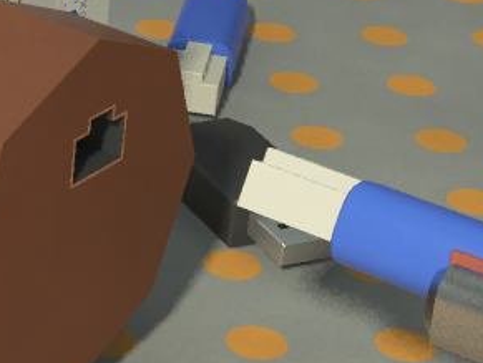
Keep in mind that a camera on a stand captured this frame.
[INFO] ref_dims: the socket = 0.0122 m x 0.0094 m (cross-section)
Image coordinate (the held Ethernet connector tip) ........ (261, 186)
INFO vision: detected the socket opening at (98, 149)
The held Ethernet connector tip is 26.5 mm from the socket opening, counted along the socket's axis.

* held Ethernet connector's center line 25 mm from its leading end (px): (422, 247)
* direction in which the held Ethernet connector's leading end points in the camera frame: [-0.80, -0.30, 0.52]
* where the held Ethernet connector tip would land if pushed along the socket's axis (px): (106, 124)
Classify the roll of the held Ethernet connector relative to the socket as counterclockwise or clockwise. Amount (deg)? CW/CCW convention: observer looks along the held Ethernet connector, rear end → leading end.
clockwise, 27°
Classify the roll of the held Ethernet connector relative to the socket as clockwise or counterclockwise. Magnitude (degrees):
clockwise, 27°
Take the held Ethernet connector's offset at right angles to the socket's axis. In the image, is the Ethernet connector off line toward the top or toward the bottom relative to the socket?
Toward the top
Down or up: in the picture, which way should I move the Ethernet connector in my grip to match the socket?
down
